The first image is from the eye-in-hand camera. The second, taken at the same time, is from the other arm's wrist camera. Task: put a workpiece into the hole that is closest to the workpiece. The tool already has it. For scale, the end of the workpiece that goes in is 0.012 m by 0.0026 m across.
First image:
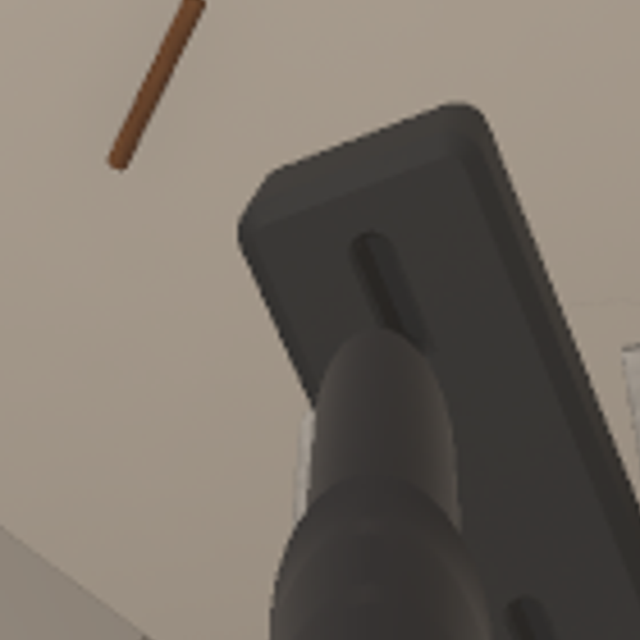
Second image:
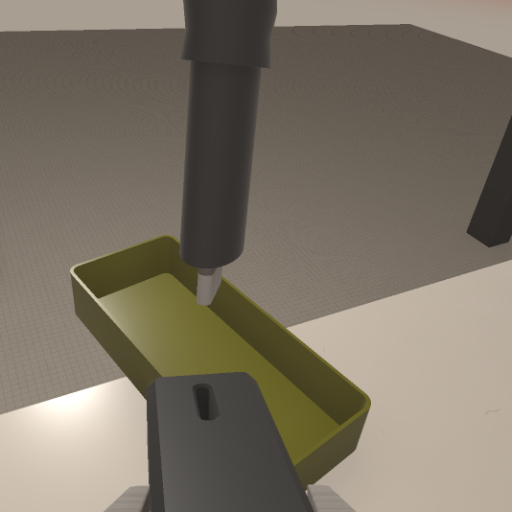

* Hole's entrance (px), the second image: (205, 400)
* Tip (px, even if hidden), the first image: (384, 416)
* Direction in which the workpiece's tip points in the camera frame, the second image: [-0.09, 0.94, 0.33]
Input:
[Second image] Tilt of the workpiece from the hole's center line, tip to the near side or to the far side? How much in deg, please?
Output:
4° to the far side
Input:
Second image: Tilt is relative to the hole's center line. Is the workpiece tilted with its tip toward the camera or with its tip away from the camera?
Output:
It's tilted 4° with its tip away from the camera.
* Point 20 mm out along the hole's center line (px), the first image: (373, 371)
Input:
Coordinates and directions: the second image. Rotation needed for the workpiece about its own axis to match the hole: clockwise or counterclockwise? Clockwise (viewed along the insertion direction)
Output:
Counterclockwise
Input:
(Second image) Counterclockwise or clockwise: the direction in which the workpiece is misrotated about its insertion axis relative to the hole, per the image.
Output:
clockwise
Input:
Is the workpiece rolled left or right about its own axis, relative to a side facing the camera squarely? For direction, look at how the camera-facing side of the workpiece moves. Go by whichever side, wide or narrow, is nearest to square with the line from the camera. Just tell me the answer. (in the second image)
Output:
Left
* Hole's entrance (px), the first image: (392, 302)
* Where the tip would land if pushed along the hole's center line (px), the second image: (207, 408)
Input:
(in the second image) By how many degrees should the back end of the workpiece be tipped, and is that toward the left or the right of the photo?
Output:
3°, toward the left.
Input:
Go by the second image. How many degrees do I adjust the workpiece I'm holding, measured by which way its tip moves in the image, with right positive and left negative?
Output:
3°
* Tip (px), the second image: (209, 292)
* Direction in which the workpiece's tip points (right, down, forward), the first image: [-0.07, -0.38, 0.92]
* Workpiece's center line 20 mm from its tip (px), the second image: (217, 181)
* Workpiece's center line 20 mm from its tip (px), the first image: (383, 526)
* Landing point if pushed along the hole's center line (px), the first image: (405, 330)
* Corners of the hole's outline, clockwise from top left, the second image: (194, 385), (208, 384), (217, 417), (201, 419)
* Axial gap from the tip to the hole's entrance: 23 mm
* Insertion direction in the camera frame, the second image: [-0.03, 0.96, 0.27]
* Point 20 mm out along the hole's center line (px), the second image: (206, 304)
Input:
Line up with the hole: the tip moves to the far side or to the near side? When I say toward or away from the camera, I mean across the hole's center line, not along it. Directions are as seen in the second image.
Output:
Far side
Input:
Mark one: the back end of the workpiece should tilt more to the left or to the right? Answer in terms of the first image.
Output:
left
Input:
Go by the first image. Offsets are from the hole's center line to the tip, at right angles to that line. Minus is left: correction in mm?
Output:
-2 mm
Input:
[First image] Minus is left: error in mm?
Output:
2 mm
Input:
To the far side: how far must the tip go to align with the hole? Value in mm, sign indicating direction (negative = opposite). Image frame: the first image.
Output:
-2
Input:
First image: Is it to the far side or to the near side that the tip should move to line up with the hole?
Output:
Near side
